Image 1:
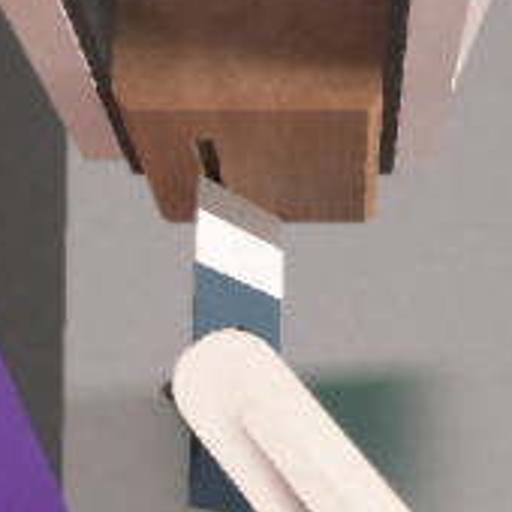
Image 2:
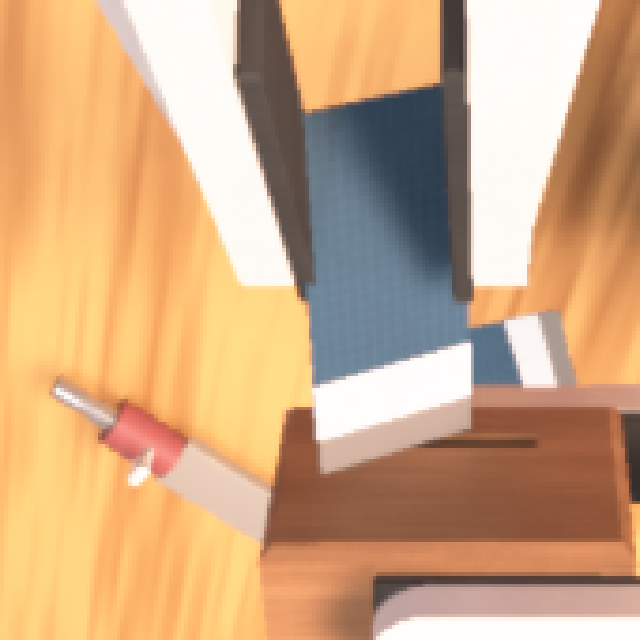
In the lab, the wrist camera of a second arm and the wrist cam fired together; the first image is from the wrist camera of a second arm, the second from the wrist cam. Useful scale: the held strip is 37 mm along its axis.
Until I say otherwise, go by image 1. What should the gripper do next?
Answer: Roll the held strip 30 deg clockwise, as seen from its back end. Shift the held strip 0.33 cm to the left and 0.48 cm nearer to the camera. Then push it straight in.
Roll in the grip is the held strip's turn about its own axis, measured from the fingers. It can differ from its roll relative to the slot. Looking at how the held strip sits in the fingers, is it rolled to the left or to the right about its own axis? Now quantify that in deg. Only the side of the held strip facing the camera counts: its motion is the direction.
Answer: 30 deg left
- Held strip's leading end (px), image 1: (240, 198)
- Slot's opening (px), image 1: (212, 174)
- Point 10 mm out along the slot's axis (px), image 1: (210, 259)
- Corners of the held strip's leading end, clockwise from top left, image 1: (197, 175), (200, 174), (280, 219), (277, 219)
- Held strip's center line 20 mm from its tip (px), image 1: (237, 365)
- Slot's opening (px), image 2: (447, 441)
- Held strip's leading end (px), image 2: (396, 449)
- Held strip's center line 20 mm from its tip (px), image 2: (388, 271)
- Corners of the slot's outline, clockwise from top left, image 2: (358, 437), (535, 436), (536, 446), (357, 446)
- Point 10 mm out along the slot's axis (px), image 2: (445, 357)
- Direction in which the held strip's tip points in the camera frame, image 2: [0.01, 0.78, 0.63]
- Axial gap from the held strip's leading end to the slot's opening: 0.09 cm
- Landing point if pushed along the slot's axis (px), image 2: (396, 457)
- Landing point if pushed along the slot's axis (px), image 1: (241, 190)
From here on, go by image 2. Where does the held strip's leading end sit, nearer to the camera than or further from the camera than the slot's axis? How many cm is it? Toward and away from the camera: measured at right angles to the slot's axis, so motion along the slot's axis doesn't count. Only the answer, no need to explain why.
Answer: 0.26 cm nearer
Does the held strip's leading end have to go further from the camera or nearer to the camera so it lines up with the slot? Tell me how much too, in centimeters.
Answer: 0.26 cm further
